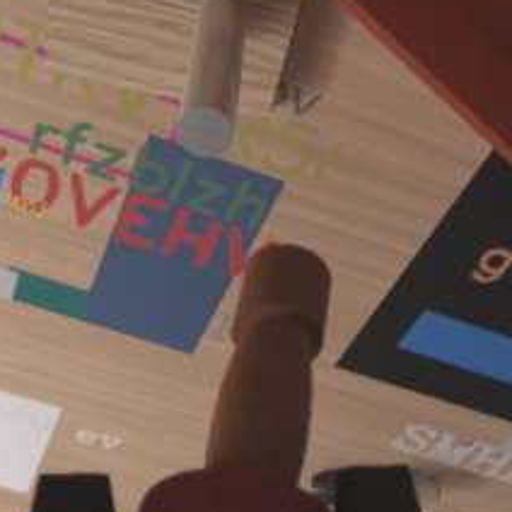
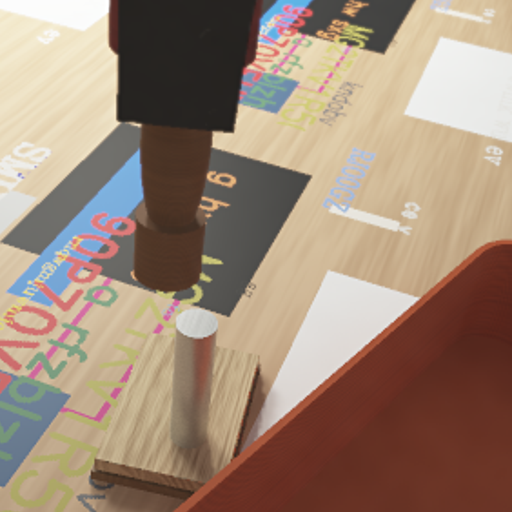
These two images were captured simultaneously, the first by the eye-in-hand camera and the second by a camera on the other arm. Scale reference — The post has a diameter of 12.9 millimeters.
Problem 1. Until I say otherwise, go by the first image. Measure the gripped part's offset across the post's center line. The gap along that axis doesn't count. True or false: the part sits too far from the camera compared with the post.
True
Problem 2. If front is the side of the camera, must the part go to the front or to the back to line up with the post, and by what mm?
To the front, 7.8 mm.
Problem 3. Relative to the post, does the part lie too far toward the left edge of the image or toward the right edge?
It lies too far toward the right edge.
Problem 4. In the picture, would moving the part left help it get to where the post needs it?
Yes
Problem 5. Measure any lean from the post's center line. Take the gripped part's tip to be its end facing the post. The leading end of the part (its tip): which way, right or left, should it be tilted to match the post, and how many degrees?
Left, 5°
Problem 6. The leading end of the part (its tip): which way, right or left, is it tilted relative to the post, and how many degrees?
Right, 5°
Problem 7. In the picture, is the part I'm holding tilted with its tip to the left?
No
